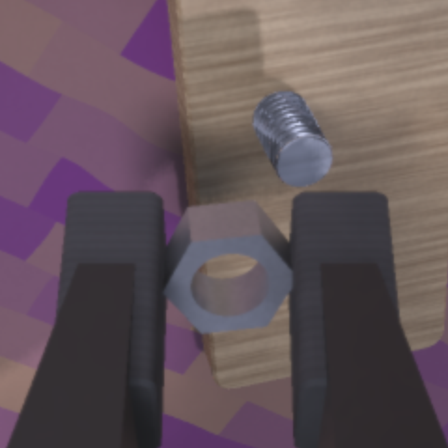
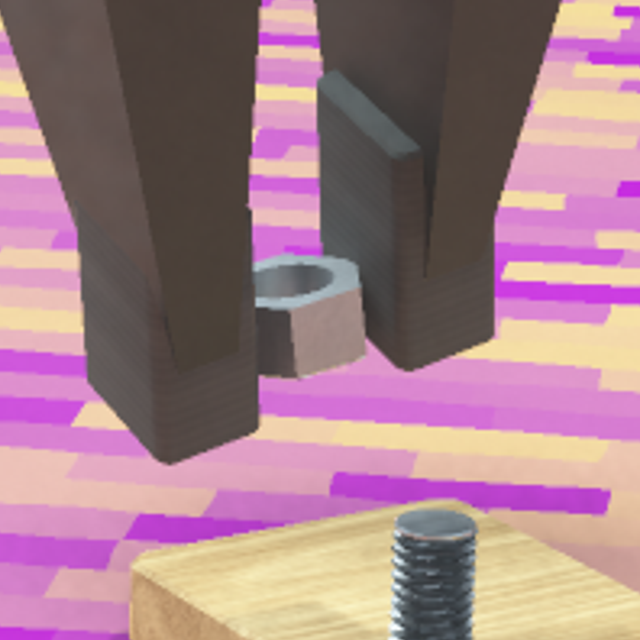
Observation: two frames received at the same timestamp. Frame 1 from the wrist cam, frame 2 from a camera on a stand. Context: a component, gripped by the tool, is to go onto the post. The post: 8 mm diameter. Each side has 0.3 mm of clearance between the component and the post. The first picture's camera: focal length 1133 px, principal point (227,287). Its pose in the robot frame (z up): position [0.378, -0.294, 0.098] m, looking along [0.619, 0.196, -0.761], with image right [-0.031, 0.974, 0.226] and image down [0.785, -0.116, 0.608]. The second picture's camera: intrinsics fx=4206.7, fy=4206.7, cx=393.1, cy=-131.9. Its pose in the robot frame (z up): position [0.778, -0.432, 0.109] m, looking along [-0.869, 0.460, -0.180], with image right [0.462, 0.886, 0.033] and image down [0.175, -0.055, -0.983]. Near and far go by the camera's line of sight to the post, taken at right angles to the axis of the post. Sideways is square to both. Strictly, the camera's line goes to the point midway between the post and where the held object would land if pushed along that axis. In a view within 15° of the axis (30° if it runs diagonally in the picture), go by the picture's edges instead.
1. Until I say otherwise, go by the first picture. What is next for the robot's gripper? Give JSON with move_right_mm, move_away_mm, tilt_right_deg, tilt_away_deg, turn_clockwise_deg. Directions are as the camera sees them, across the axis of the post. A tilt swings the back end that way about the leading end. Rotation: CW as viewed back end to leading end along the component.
{"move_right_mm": 13.0, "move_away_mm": 6.6, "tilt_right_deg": 8, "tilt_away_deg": 3, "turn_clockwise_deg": 0}
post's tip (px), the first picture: (304,162)
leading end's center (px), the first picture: (225,248)
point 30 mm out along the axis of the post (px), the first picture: (381,308)
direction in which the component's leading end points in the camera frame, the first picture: [-0.08, -0.62, 0.78]
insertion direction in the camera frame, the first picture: [-0.23, -0.61, 0.76]
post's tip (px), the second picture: (435,521)
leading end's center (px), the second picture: (294,352)
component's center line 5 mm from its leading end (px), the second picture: (288,300)
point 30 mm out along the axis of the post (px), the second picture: (446,205)
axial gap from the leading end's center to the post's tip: 17.5 mm
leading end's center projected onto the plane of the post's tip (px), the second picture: (288,538)
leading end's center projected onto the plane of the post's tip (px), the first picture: (193,167)

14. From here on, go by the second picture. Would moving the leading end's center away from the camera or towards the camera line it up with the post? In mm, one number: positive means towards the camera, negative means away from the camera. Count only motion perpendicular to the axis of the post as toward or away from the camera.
-5.9
